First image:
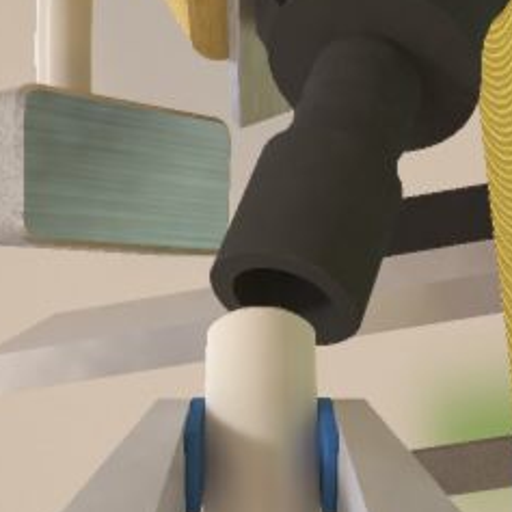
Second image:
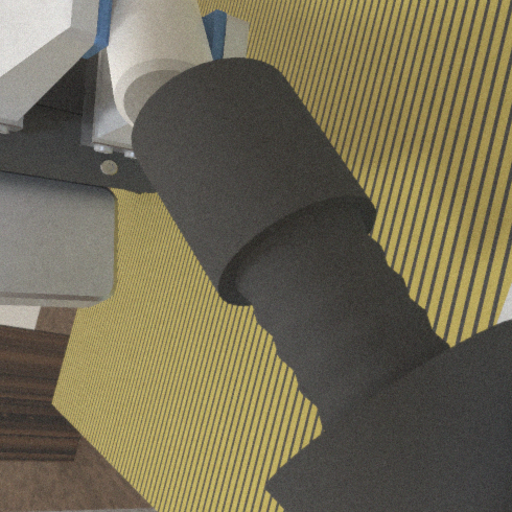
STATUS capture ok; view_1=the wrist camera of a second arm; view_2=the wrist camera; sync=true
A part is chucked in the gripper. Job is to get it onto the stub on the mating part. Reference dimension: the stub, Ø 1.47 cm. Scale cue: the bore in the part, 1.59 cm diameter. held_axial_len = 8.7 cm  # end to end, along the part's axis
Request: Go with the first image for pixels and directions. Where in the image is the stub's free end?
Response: x=261, y=330

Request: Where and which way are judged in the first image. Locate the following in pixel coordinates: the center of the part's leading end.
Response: x=284, y=301

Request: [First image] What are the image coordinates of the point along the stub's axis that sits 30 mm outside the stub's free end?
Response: x=261, y=159

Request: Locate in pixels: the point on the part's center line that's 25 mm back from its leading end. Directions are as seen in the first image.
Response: x=333, y=173

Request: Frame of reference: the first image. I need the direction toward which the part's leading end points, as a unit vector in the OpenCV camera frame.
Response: [-0.32, 0.84, -0.43]

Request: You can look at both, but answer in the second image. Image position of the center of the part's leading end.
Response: x=216, y=123

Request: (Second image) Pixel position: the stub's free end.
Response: x=171, y=106

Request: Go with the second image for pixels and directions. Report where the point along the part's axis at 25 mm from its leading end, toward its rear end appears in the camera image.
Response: x=307, y=264

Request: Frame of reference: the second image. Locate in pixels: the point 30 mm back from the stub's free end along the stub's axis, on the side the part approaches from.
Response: x=206, y=269

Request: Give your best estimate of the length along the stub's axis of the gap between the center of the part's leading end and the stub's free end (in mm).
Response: 8.1

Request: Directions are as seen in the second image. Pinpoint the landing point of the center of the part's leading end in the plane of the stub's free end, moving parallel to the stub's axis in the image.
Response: x=206, y=84

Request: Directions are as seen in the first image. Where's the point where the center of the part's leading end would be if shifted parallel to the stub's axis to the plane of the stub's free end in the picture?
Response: x=284, y=350

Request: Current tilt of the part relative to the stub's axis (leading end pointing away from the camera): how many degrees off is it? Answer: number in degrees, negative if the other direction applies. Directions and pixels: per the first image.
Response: 0

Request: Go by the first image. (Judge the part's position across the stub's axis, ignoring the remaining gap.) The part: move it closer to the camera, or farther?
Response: Closer

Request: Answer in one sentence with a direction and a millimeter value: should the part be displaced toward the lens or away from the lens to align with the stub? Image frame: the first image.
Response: It should be displaced 5.4 mm toward the lens.

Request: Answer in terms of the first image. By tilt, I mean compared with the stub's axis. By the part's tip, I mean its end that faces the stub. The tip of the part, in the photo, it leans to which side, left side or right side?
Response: left

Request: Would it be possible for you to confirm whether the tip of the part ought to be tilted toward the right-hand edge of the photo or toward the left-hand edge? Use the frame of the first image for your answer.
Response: It ought to be tilted toward the right-hand edge.

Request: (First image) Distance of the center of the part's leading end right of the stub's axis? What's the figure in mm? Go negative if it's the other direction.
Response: +3.2

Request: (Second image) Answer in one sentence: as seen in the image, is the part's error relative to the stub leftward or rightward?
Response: Its error is rightward.
